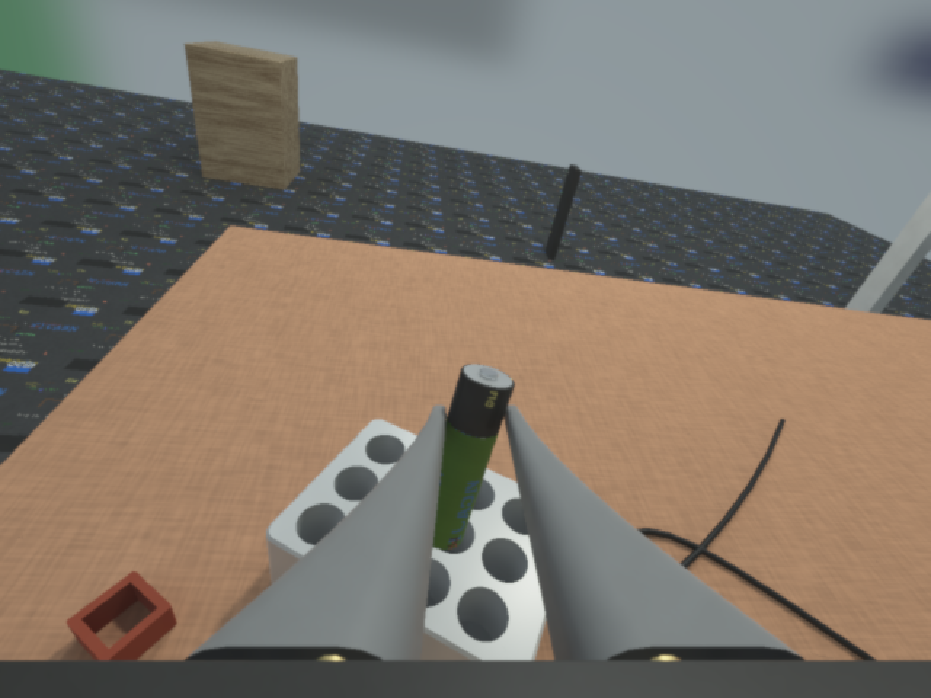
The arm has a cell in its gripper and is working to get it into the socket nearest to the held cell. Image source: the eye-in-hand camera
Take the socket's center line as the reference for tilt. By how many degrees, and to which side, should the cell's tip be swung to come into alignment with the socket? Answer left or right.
3 degrees, right

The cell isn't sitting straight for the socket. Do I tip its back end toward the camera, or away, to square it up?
Toward

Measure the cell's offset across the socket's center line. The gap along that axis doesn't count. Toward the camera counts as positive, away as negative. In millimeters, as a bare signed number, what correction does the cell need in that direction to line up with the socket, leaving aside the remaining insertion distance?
1.6
